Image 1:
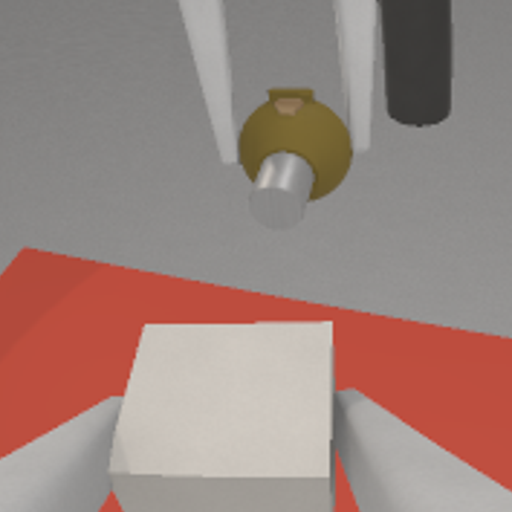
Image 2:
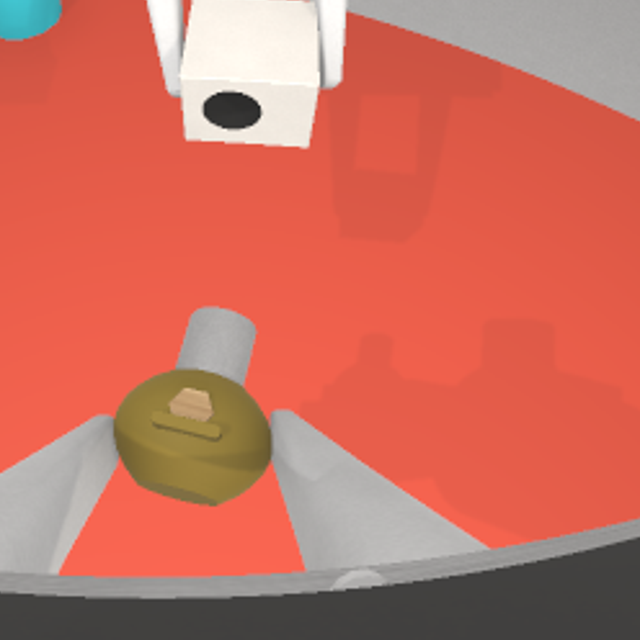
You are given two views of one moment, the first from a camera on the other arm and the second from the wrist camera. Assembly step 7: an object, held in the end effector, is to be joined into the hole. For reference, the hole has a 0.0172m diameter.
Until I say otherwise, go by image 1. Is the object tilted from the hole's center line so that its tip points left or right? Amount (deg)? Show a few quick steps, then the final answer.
Tip at (275, 209)
30 mm back along its center line: (295, 149)
If it were straight, that would be at (281, 155)
The difference has a component of 13.4 px right
At about 3.14 px/mm, that's 13.4 / 3.14 = 4.3 mm
Its tail end leans asin(4.3 / 30) = 8° that way, so its tip points left
Answer: 8° left
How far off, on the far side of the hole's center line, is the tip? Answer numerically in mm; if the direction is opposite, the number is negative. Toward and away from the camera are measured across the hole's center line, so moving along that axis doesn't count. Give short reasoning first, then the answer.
Image 1: tip at (275, 209), hole at (266, 366)
Image 2: tip at (224, 323), hole at (231, 111)
Let g be the gap along the axis, d the offset away from image 1's camera, and s the offset to the right in image 1
s ≈ -1.9 mm
In image 1 it looks 44.5 mm out along the axis: 0.75 g - 0.66 d - 0.01 s = 44.5
In image 2 it looks 50.7 mm out along the axis: 0.76 g + 0.63 d + 0.15 s = 50.7
Solving: g = 63.3 mm, d = 4.6 mm
Answer: 4.6
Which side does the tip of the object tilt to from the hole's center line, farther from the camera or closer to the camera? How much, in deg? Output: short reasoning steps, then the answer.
Tip at (275, 209)
30 mm back along its center line: (295, 149)
If it were straight, that would be at (281, 155)
The difference has a component of 8.0 px closer to the camera
At about 2.69 px/mm, that's 8.0 / 2.69 = 3.0 mm
Its tail end leans asin(3.0 / 30) = 6° that way, so its tip points farther from the camera
Answer: 6° farther
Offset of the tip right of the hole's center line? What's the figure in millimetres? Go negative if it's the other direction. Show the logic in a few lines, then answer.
Tip at (275, 209), hole at (266, 366)
Gap along the axis ≈ 63.4 mm
Pushed straight in, it lands at (256, 379)
Its miss has a component of 8.7 px left
Scale that way ≈ 4.67 px/mm
Offset = 8.7 / 4.67 = 1.9 mm
Answer: -1.9
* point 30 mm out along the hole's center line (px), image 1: (275, 274)
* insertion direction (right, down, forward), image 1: [-0.09, 0.62, -0.78]
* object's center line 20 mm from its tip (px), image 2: (203, 398)
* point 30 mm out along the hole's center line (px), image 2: (224, 197)
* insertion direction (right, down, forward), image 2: [0.09, -0.91, 0.41]
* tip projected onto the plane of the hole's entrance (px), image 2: (240, 120)
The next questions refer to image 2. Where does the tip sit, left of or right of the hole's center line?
right
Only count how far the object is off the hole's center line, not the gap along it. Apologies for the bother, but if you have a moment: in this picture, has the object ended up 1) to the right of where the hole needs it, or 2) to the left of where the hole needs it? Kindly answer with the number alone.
1
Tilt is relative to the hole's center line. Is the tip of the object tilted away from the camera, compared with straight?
Yes
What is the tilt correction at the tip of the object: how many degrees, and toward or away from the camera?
4° toward the camera
